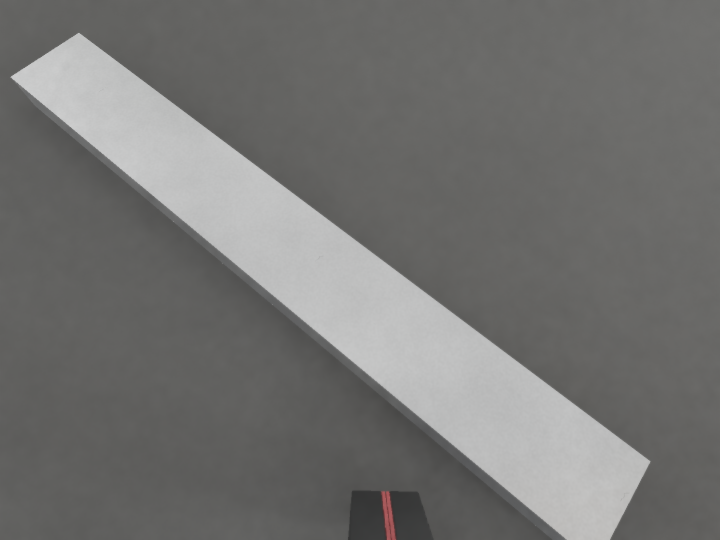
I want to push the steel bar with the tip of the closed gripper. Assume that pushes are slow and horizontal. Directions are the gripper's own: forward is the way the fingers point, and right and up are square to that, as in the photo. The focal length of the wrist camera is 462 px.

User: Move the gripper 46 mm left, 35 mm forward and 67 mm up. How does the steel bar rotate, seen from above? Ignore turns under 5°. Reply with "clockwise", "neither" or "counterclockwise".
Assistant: neither
